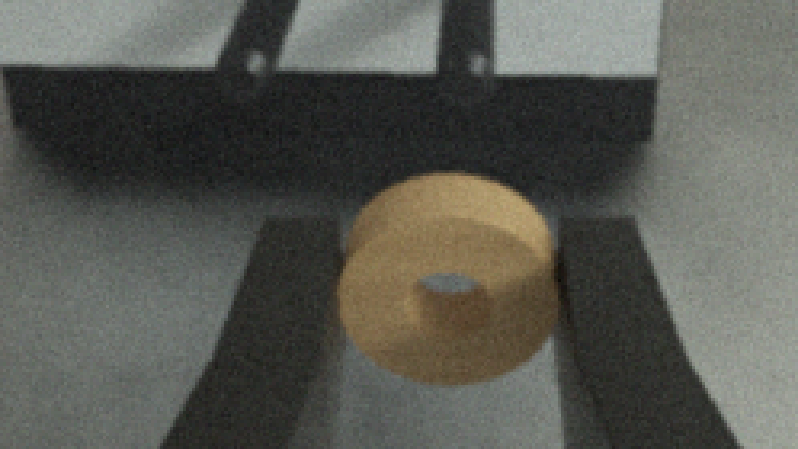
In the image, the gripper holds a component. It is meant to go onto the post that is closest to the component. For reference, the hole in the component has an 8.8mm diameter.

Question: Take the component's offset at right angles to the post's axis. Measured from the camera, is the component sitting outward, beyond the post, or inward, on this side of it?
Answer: Inward
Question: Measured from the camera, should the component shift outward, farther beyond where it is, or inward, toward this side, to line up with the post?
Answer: Outward
